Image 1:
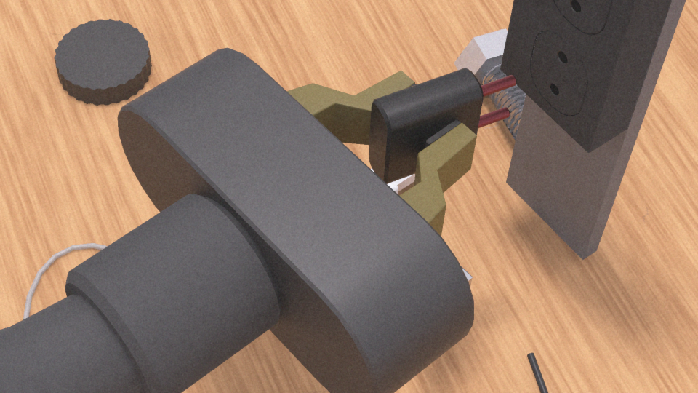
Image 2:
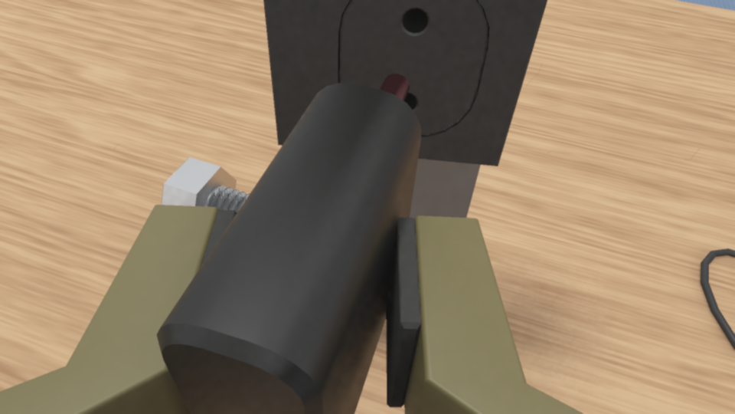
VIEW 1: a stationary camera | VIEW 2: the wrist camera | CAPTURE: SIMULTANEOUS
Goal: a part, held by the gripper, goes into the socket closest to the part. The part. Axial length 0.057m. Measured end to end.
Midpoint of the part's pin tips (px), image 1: (510, 96)
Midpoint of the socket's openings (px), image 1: (558, 74)
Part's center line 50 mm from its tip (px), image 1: (394, 137)
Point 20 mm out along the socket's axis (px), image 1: (519, 96)
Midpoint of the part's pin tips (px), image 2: (393, 129)
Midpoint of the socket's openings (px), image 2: (410, 65)
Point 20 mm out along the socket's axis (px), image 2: (405, 122)
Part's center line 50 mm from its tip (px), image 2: (278, 384)
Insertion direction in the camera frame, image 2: [0.10, -0.71, 0.70]
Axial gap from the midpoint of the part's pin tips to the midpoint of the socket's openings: 22.5 mm
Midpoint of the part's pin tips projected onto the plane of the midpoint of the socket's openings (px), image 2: (399, 63)
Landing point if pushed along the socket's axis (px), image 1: (554, 70)

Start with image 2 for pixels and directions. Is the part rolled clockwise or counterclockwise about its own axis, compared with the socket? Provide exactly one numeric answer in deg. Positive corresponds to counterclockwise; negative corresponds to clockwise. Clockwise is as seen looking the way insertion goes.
0

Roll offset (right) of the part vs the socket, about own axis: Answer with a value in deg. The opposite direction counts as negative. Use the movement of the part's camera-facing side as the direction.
0

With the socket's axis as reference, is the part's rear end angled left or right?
Left

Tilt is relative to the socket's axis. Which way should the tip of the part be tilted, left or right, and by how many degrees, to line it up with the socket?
Left, 12 degrees

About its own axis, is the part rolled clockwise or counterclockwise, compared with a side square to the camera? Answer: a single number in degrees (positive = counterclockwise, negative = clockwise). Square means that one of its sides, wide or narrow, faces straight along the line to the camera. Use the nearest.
15

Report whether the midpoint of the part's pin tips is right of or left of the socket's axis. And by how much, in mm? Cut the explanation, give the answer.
Left, 2.2 mm

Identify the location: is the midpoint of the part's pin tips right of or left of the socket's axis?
Left

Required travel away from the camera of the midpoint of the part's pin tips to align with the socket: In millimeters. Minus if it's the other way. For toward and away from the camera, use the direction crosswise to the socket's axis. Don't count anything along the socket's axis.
0.2
